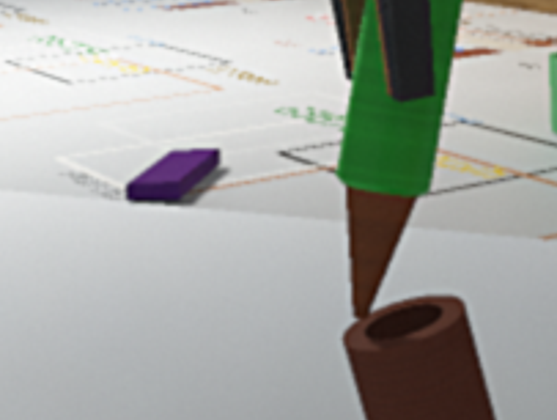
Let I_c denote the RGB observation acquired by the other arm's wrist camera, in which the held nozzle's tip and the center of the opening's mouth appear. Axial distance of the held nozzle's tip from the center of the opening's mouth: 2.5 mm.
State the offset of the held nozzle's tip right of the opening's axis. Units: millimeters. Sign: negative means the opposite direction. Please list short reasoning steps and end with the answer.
Tip at (359, 317), opening at (403, 321)
Gap along the axis ≈ 2.5 mm
Pushed straight in, it lands at (364, 331)
Its miss has a component of 41.2 px left
Scale that way ≈ 6.47 px/mm
Offset = 41.2 / 6.47 = 6.4 mm
Final answer: -6.4
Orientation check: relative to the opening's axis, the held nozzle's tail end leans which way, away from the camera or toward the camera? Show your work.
If it were straight, the held nozzle would be seen about 71° from end-on
It's seen about 80° from end-on
Its tail end leans 80 - 71 = 9° away from the camera, so its tip points toward the camera
Final answer: Away
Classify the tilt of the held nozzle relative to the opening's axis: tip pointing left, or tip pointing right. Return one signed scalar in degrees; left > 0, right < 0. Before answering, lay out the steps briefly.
Tip at (359, 317)
30 mm back along its center line: (392, 129)
If it were straight, that would be at (308, 139)
The difference has a component of 83.6 px right
At about 6.57 px/mm, that's 83.6 / 6.57 = 12.7 mm
Its tail end leans asin(12.7 / 30) = 25° that way, so its tip points left
Final answer: 25
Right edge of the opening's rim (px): (443, 309)
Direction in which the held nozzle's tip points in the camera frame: [-0.17, 0.99, 0.01]
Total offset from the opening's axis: 6.4 mm
